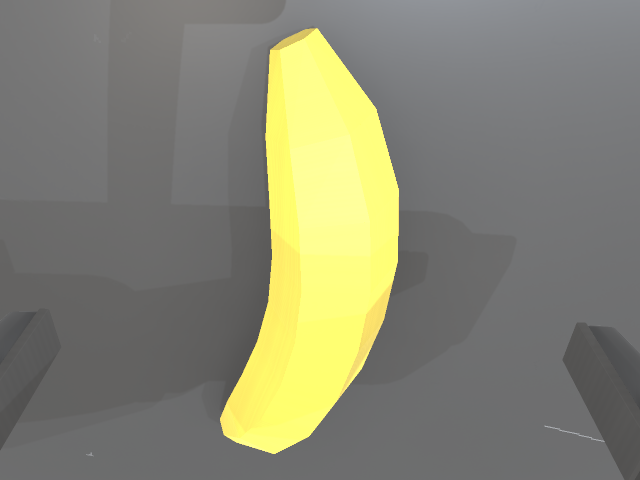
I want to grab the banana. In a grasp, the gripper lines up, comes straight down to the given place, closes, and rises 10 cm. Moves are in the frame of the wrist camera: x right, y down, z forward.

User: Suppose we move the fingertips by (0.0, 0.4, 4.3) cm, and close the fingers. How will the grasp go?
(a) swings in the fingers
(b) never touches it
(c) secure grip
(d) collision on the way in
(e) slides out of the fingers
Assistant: c
